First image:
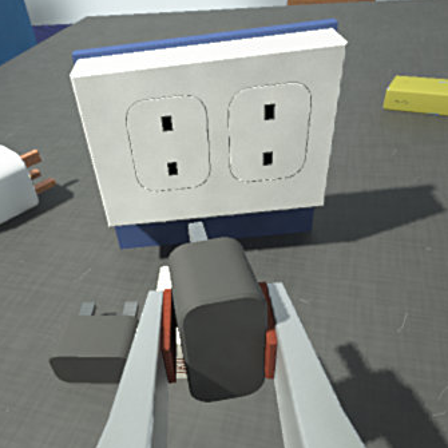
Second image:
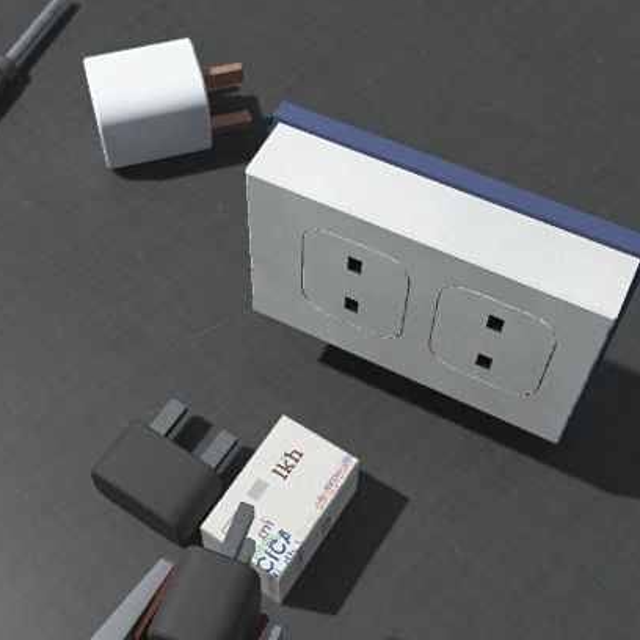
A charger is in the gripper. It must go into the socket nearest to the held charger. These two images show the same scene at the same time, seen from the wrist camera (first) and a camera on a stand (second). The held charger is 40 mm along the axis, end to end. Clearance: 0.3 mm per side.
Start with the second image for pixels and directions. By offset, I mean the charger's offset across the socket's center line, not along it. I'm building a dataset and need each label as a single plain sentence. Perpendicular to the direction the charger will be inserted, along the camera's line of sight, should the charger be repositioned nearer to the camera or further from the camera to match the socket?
It should be repositioned further from the camera.
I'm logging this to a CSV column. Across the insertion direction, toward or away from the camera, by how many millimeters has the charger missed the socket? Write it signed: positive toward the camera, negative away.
3
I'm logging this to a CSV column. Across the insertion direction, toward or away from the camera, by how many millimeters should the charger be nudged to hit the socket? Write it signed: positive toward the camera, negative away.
-3
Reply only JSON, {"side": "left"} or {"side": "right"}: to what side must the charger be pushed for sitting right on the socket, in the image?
{"side": "left"}
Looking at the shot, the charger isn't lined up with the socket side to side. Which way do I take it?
Left
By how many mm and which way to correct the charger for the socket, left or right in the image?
9 mm left
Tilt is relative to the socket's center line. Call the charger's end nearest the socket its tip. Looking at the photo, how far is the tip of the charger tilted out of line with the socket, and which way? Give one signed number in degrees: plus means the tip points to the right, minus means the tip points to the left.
-6°
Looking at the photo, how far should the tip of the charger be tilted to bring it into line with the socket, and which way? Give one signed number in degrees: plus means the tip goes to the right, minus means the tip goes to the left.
6°
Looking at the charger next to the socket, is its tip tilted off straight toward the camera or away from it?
Its tip is tilted off away from the camera.
